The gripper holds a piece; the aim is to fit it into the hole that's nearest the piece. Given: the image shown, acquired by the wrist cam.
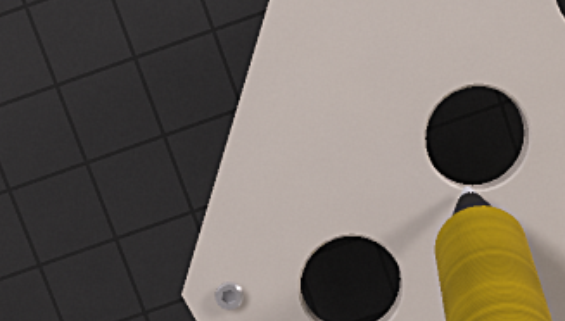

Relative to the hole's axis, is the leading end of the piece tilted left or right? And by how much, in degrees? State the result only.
Right, 2 deg
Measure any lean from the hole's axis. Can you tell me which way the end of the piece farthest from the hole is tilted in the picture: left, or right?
Left
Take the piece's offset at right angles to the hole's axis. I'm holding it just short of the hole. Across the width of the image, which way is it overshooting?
To the left.
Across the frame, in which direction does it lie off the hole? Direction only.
left
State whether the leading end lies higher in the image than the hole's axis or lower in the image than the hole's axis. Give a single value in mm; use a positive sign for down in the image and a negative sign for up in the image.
8.3
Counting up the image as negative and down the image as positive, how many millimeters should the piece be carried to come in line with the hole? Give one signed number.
-8.3 mm
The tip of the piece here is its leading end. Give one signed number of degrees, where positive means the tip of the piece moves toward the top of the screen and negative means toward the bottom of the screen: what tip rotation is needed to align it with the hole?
-14
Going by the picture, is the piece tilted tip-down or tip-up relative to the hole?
tip-up
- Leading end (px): [467, 190]
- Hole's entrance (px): [477, 138]
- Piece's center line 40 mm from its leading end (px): [494, 307]
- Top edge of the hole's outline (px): [478, 86]
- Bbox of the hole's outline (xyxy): [425, 86, 529, 189]
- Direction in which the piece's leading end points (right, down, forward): [0.00, -0.40, 0.92]
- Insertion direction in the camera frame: [-0.04, -0.17, 0.98]
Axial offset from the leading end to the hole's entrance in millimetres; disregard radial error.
Can't tell exactly from nearly end-on: about 0 to 21 mm. A look from the side would settle it.
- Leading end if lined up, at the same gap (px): [478, 139]
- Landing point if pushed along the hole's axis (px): [466, 188]
